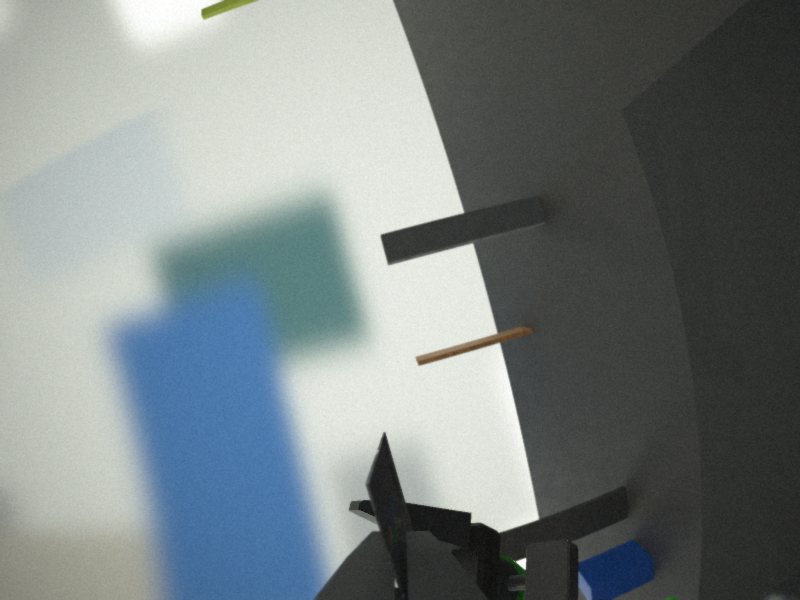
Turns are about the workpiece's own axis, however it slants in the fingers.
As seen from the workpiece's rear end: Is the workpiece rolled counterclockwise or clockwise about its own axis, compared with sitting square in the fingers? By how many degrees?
counterclockwise, 15.1 degrees
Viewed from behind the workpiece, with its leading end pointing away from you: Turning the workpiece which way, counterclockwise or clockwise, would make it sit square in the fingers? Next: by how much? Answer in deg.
clockwise, 15.1 degrees
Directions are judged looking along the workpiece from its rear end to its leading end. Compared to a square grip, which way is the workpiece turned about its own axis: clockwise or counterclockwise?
counterclockwise
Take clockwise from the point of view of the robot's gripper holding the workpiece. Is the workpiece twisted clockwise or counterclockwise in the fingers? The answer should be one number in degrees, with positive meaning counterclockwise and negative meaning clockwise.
15.1
